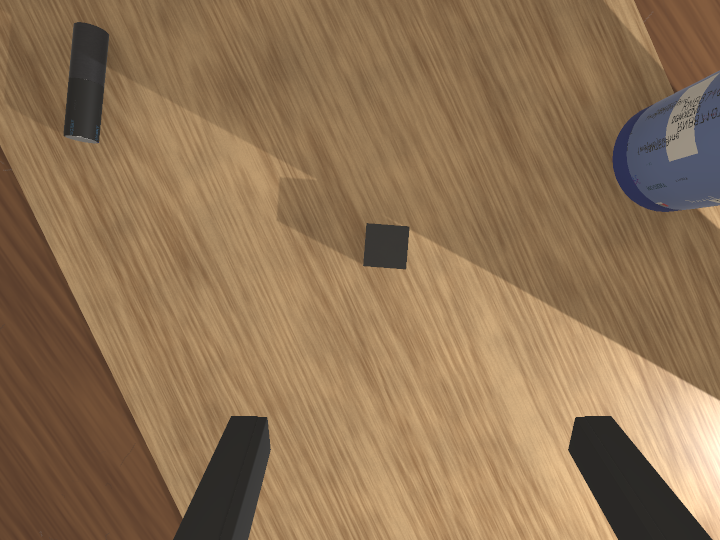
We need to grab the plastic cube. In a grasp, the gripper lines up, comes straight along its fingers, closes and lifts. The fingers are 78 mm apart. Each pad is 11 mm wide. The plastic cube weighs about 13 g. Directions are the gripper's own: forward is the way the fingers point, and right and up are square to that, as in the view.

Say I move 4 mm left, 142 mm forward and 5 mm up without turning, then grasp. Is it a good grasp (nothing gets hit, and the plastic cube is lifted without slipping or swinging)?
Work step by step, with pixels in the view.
Open fingertips: (311, 239) and (454, 239)
Their height above the table: 34 mm
Way in: clear.
Between the pads: nothing. They close 8 mm short of it.
Answer: No.

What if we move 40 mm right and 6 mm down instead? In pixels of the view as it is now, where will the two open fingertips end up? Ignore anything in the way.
(421, 451) and (717, 451)

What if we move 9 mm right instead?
(305, 432) and (607, 433)

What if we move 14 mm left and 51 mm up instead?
(187, 246) and (548, 246)
